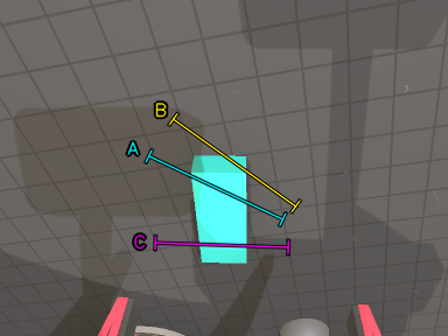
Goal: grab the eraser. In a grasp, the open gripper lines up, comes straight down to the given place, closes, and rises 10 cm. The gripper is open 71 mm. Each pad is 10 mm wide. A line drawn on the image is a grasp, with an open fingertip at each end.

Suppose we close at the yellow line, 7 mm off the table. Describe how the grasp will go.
It slips out as the fingers close.
